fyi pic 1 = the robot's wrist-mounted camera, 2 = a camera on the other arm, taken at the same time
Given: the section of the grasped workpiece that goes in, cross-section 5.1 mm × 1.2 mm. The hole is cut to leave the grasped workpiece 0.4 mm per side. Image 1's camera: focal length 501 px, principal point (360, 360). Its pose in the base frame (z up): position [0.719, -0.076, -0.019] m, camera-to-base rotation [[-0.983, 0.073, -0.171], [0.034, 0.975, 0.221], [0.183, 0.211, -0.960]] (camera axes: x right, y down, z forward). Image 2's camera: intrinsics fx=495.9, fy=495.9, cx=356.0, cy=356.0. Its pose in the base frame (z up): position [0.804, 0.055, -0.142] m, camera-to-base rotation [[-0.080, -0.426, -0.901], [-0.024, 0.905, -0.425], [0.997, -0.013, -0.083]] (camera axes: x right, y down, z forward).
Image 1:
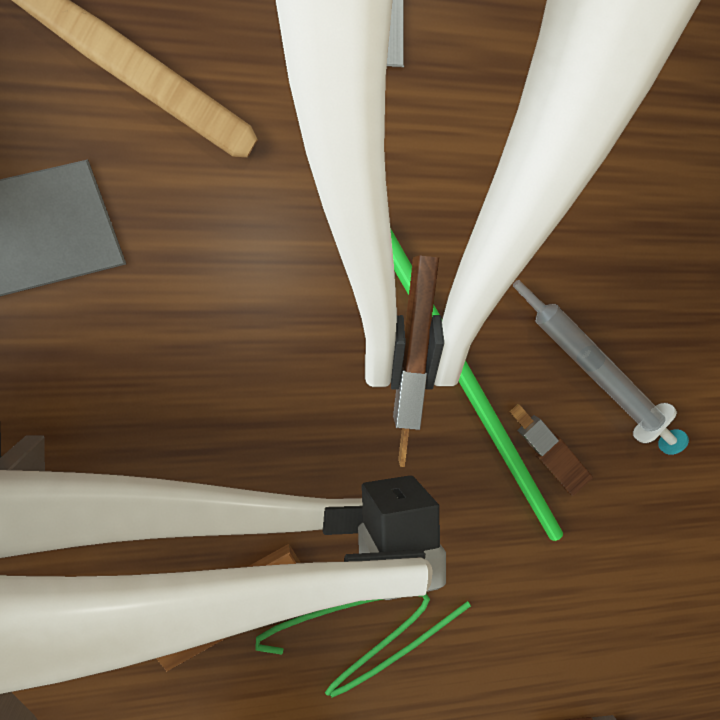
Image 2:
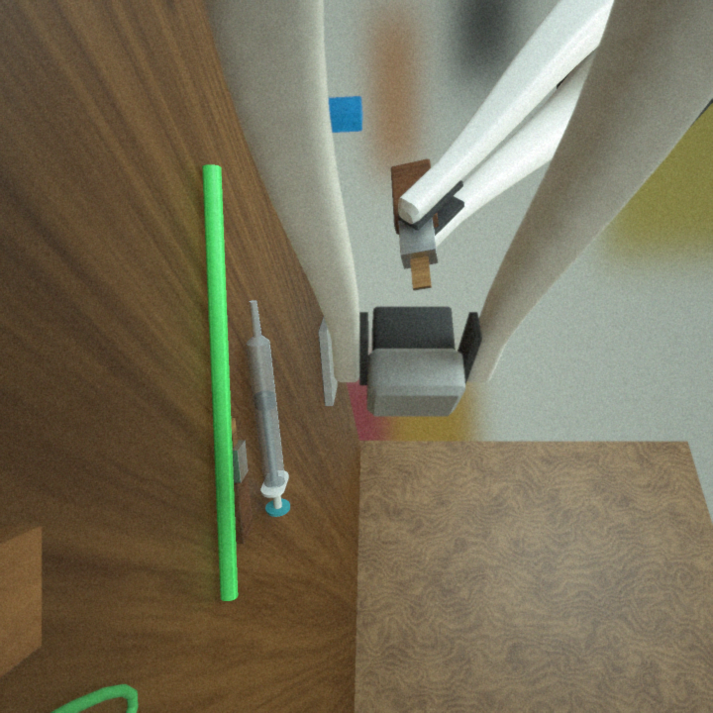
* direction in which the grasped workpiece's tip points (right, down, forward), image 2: [0.00, 0.84, -0.55]
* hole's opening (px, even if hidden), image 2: (409, 321)
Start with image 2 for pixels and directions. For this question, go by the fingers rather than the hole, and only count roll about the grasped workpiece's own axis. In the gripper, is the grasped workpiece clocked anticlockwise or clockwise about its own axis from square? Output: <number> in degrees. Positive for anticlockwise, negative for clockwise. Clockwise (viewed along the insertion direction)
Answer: 0
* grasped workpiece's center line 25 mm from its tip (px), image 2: (416, 225)
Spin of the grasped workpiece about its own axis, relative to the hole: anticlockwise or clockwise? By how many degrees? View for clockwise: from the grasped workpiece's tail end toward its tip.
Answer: 15 degrees clockwise
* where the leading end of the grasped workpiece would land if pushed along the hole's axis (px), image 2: (424, 320)
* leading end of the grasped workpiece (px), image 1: (401, 463)
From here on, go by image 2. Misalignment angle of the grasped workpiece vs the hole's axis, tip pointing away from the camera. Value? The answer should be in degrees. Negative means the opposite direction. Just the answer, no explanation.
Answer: -8
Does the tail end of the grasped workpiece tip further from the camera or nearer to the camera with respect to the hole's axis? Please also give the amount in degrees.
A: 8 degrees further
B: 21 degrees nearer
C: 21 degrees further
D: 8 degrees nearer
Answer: A
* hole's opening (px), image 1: (398, 493)
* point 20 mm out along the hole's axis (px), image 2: (406, 259)
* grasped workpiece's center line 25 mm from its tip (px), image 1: (412, 368)
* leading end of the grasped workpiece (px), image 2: (422, 288)
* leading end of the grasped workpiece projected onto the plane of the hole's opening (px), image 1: (402, 499)
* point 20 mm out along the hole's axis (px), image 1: (396, 422)
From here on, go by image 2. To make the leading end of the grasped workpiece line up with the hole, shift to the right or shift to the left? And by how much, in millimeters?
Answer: 3.9 mm left
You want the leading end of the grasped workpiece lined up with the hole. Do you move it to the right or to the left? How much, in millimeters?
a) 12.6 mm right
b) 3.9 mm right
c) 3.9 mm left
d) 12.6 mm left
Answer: c
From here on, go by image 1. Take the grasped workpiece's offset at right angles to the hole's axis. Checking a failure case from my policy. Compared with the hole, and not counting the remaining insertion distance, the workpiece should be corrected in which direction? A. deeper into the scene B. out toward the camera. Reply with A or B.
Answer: A
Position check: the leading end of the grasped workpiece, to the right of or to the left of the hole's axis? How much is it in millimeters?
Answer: 0.9 mm right
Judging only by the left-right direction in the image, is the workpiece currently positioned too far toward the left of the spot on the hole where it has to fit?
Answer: No
